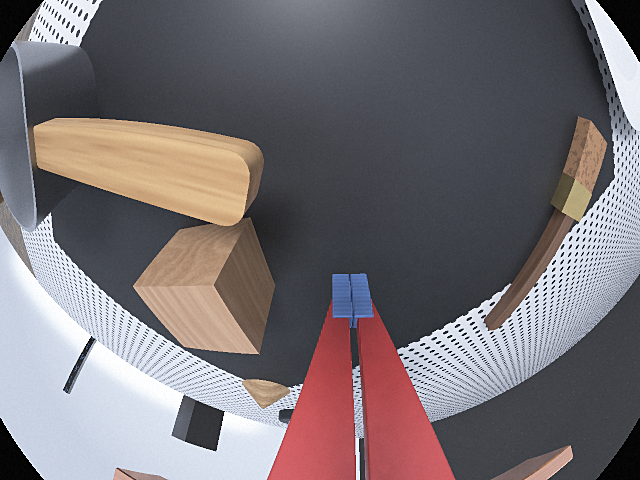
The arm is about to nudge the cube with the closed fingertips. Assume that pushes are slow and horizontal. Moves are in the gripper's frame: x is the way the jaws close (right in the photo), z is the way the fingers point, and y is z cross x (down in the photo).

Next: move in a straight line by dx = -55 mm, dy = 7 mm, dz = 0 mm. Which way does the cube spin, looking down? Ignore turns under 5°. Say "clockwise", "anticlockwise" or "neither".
neither

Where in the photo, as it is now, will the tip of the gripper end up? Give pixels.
(239, 287)

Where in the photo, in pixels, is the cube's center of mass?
(211, 287)

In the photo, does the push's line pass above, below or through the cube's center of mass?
Through it

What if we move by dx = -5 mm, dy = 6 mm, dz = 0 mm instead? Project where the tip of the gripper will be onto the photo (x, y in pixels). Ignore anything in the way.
(337, 288)
